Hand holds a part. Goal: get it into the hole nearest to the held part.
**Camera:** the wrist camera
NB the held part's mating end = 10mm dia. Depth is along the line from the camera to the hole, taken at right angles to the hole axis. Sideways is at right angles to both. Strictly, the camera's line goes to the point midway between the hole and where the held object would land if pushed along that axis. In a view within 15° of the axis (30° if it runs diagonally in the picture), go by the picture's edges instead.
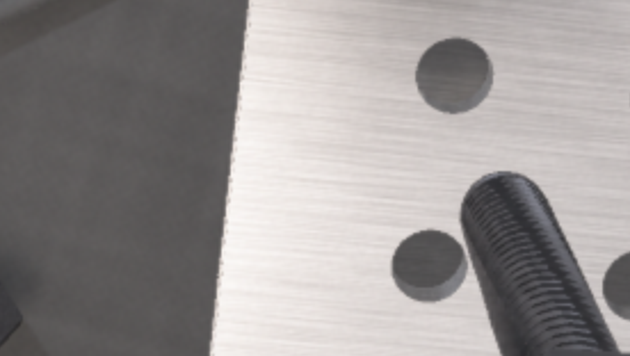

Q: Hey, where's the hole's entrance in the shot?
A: (454, 75)

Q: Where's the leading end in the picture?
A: (503, 212)

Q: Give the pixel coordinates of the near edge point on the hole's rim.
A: (439, 41)

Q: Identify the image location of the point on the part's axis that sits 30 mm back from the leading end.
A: (551, 334)

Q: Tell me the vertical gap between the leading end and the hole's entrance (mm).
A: 41 mm

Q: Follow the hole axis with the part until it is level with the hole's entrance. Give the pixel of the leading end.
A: (456, 101)

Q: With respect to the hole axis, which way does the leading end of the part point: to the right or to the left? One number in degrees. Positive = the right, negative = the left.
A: 1

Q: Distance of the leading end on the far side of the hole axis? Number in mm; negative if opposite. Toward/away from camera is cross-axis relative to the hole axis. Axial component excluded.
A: 3

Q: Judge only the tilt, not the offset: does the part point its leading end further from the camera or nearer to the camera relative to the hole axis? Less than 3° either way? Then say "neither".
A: neither
